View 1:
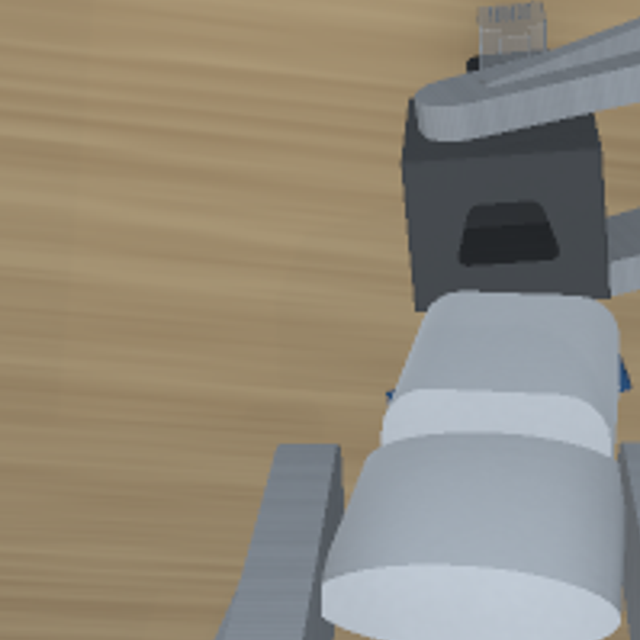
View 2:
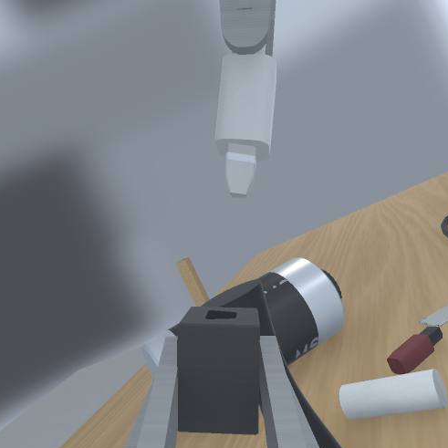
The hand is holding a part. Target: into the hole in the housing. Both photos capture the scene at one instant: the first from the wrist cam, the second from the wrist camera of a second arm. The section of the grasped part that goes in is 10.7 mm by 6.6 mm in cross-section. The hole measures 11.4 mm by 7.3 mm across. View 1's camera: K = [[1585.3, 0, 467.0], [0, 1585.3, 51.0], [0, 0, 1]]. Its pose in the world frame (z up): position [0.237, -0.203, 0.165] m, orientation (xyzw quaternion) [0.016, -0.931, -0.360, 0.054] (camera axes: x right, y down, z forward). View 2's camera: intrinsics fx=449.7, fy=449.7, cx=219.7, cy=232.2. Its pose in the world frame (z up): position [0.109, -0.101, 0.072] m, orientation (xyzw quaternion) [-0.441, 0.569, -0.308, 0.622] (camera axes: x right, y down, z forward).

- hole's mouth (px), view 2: (221, 314)
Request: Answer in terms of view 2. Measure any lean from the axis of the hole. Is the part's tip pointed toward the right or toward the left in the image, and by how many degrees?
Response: Toward the left, 5°
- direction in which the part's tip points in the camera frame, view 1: [0.12, -0.21, 0.97]
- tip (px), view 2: (238, 195)
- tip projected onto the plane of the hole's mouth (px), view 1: (521, 200)
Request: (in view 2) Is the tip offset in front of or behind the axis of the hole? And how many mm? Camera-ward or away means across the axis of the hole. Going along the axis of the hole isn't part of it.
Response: 2.0 mm in front
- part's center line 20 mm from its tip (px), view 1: (509, 407)
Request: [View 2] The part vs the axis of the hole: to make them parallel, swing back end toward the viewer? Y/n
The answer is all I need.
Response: yes
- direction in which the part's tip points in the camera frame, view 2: [-0.10, 0.99, -0.10]
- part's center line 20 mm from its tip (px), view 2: (246, 113)
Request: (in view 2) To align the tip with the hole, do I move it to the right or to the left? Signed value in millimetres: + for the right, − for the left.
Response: -3.7
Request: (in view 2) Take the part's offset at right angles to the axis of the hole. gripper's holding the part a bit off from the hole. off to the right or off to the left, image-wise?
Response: to the right
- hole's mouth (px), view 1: (507, 233)
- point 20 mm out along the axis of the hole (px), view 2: (222, 232)
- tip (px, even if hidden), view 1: (530, 314)
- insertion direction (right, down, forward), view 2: [-0.01, 1.00, 0.01]
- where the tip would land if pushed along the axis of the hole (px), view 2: (237, 316)
